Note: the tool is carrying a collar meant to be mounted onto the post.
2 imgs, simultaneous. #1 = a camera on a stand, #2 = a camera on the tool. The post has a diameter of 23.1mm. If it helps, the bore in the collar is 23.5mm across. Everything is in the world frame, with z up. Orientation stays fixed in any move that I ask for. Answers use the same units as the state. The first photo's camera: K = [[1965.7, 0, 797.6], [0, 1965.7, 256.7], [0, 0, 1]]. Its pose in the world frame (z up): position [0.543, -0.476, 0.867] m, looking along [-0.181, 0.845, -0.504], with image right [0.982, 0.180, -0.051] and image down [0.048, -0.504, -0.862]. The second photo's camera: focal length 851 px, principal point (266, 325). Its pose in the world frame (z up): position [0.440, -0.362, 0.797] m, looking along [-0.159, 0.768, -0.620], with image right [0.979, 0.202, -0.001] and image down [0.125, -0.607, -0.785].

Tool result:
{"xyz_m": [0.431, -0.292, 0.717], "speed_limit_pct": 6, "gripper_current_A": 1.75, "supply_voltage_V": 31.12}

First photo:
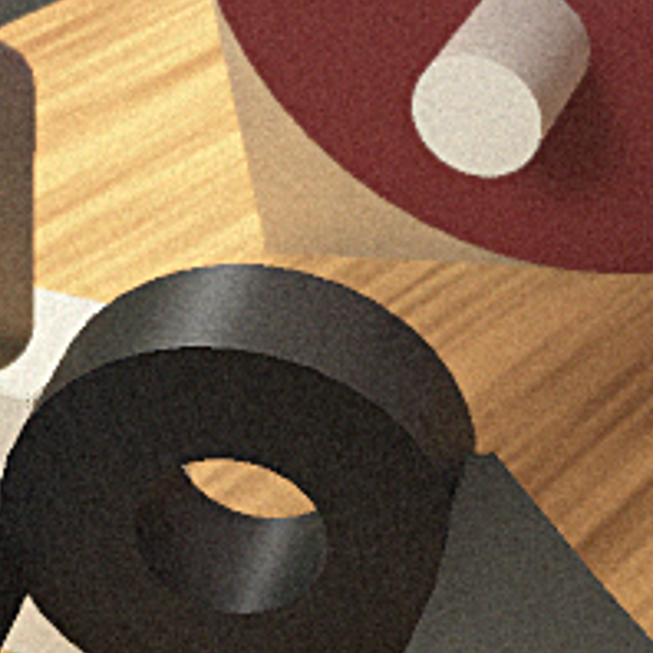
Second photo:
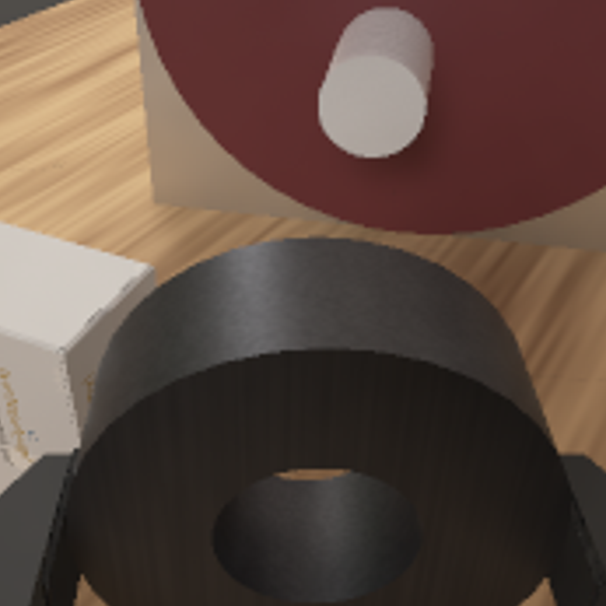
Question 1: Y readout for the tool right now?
-0.292 m
